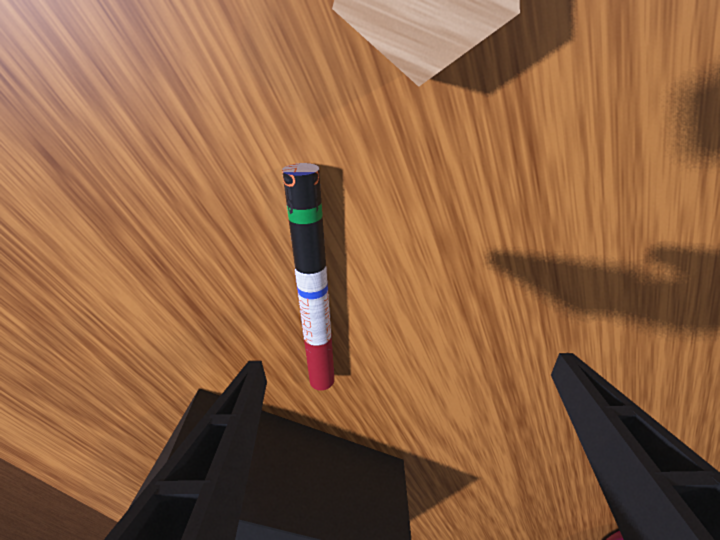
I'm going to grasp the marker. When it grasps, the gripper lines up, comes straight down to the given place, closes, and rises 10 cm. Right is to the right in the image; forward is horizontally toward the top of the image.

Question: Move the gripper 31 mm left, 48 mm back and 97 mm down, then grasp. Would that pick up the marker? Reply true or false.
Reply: true

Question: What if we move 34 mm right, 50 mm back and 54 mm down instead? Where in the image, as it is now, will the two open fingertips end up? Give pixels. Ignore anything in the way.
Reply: (380, 349) and (544, 345)

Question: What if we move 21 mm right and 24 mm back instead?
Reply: (345, 424) and (600, 418)

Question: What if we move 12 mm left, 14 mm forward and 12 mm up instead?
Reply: (186, 369) and (541, 361)

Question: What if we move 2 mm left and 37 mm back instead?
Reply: (275, 448) and (513, 443)

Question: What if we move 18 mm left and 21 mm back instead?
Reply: (212, 418) and (470, 412)

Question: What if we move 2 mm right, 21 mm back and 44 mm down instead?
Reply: (302, 317) and (494, 312)

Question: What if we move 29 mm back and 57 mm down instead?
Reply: (302, 312) and (476, 307)
